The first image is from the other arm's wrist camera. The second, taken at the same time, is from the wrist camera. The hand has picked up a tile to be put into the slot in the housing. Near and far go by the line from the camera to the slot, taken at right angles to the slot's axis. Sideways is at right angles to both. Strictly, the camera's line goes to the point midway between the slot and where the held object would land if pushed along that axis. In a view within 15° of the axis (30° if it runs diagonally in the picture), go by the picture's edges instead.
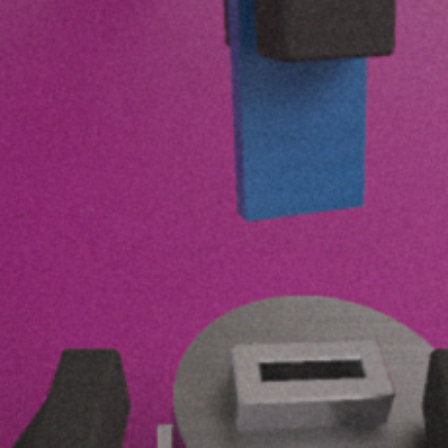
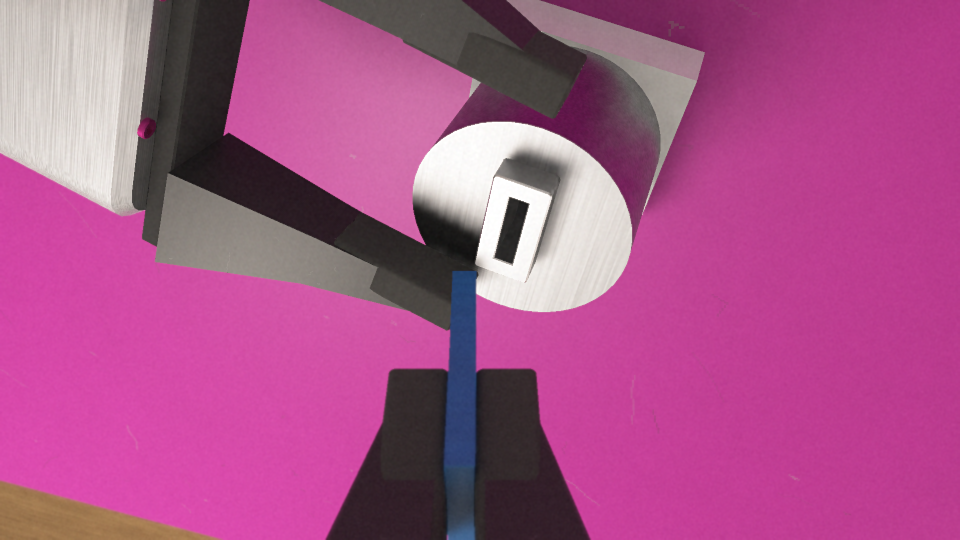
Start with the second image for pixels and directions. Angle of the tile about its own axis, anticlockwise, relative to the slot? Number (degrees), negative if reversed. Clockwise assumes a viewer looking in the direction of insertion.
11
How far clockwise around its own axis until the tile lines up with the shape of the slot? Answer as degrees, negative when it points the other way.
11
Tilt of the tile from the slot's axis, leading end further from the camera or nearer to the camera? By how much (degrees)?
further, 8 degrees
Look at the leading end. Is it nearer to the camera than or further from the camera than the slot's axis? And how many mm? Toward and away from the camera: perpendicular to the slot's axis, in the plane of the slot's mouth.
nearer, 7 mm
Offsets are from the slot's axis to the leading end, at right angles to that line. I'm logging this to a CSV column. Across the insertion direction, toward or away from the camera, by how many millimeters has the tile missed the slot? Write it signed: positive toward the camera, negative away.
7
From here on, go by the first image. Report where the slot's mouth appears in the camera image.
(312, 369)
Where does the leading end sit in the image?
(301, 210)
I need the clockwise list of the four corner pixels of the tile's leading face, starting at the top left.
(236, 214), (351, 199), (364, 207), (246, 223)
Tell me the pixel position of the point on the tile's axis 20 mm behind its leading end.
(299, 74)
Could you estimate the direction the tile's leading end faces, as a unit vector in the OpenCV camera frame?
[0.01, 0.93, 0.36]
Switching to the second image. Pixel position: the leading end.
(465, 307)
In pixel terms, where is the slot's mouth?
(510, 232)
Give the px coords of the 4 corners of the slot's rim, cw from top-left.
(508, 197), (528, 204), (511, 264), (493, 258)
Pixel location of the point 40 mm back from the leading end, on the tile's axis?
(461, 479)
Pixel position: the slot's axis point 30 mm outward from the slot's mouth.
(467, 315)
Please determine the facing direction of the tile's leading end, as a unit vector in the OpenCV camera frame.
[0.00, -0.62, 0.78]
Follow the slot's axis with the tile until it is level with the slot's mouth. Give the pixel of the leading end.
(516, 209)
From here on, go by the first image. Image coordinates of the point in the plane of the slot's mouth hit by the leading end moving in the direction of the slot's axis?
(274, 369)
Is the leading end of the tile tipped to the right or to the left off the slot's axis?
right
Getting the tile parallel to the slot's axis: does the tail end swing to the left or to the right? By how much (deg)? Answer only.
right, 10 degrees
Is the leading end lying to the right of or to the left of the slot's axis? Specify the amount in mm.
left, 7 mm
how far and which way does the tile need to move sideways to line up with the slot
7 mm right
